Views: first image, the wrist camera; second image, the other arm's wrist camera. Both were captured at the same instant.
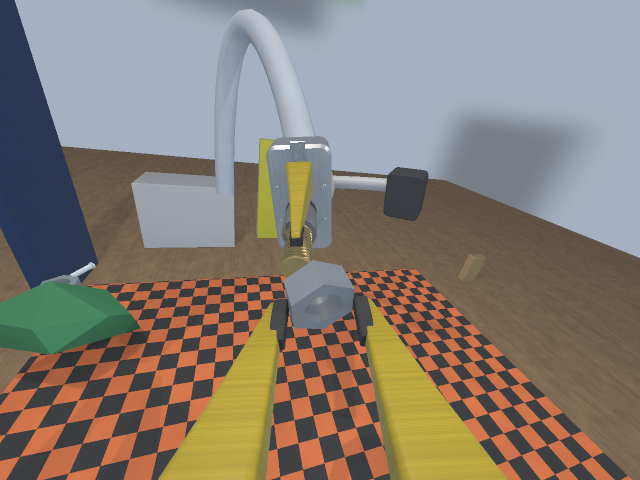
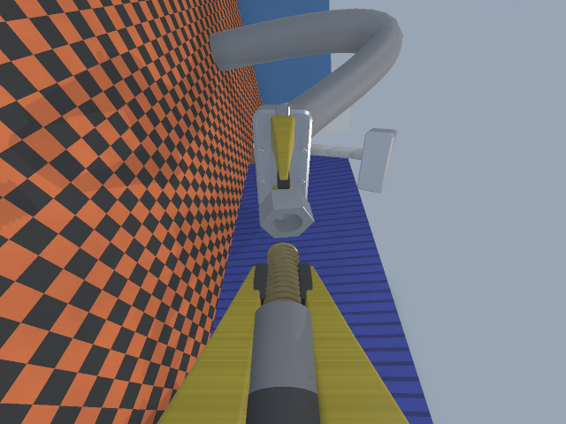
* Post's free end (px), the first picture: (296, 269)
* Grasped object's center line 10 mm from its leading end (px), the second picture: (285, 212)

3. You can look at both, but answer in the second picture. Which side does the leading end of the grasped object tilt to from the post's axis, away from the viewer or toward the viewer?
Away

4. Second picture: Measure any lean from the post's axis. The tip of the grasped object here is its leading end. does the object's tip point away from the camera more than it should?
yes
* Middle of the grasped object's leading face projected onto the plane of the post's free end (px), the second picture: (288, 240)
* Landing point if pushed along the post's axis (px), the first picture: (313, 264)
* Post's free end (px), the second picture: (283, 253)
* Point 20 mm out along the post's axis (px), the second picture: (283, 234)
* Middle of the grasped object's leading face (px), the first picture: (313, 284)
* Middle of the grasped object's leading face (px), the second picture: (287, 223)
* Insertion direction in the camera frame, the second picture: [0.00, 0.54, -0.84]

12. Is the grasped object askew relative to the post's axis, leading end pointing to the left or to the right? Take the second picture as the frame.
Right

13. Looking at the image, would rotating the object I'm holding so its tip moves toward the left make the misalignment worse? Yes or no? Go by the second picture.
No
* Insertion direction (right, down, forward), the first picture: [-0.03, -0.53, 0.85]
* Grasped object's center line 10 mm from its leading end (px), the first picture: (319, 298)
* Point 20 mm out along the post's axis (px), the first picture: (294, 292)

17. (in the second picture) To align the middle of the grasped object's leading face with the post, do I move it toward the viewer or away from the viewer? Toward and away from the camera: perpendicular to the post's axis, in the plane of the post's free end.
Away

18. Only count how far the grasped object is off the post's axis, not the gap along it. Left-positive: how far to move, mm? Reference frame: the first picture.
10.6 mm

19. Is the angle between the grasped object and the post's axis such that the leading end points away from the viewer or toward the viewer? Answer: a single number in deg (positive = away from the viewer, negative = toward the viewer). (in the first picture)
-5.9

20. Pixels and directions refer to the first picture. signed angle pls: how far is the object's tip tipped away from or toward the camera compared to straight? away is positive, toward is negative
-5.9°
